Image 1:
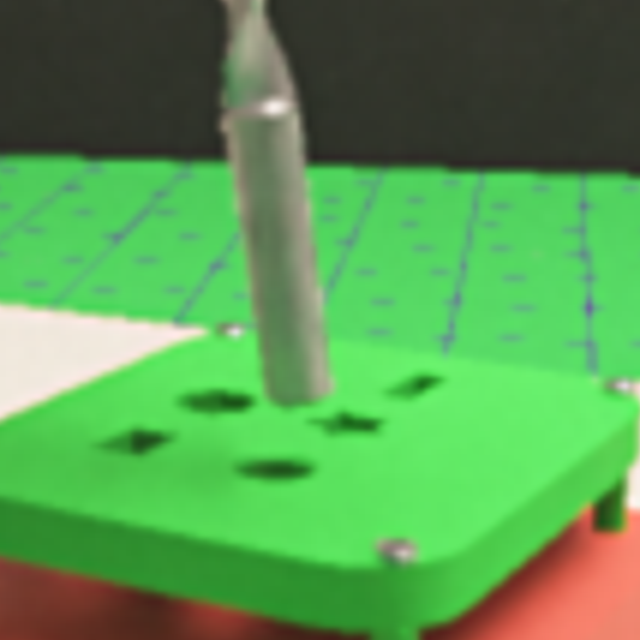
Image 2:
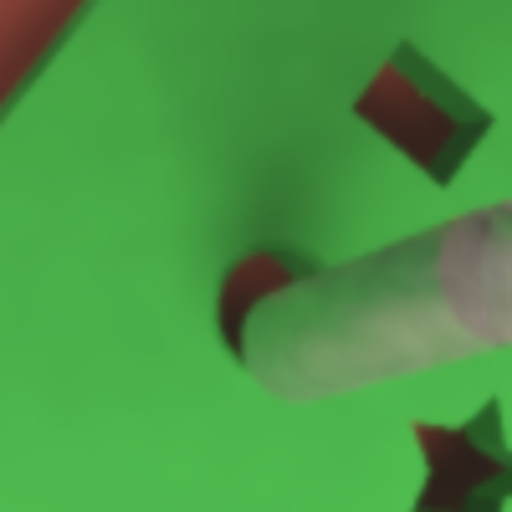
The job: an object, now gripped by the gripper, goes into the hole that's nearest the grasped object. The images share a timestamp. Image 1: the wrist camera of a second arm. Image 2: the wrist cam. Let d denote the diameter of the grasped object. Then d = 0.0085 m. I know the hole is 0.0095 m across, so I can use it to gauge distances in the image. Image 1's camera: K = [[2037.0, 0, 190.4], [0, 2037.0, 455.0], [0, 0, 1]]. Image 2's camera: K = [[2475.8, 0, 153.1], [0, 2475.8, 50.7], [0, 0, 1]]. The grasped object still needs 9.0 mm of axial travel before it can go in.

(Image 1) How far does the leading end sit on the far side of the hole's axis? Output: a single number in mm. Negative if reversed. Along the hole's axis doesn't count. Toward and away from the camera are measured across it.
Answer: -1.5
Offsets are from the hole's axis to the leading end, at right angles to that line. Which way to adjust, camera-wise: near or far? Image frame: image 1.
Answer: Far.
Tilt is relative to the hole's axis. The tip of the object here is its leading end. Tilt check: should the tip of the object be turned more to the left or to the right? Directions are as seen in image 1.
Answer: left
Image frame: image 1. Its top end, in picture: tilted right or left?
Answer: left
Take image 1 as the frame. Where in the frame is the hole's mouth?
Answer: (275, 466)
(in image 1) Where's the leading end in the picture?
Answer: (300, 400)
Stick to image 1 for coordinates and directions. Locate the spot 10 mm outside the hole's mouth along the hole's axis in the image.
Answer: (276, 388)
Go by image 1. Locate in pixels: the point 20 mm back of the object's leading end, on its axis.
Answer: (277, 238)
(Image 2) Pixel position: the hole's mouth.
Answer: (277, 310)
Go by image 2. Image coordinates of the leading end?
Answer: (291, 346)
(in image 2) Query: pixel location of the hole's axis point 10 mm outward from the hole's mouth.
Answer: (321, 311)
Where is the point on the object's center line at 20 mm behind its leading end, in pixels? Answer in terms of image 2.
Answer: (401, 308)
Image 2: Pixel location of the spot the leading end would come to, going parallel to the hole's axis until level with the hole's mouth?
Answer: (253, 343)
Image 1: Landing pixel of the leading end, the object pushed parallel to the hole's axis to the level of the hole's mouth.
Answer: (298, 471)
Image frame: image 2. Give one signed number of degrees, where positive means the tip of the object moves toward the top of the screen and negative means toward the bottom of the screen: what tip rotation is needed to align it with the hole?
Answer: 9
